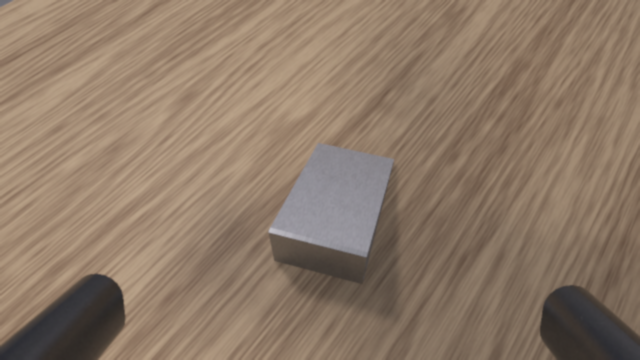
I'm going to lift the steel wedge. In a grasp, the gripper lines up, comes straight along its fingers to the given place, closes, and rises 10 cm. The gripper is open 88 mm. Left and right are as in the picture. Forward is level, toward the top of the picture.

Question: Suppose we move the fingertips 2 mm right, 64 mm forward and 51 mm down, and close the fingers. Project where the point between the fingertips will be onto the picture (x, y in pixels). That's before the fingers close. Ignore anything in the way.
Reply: (332, 196)

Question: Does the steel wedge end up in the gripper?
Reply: No.
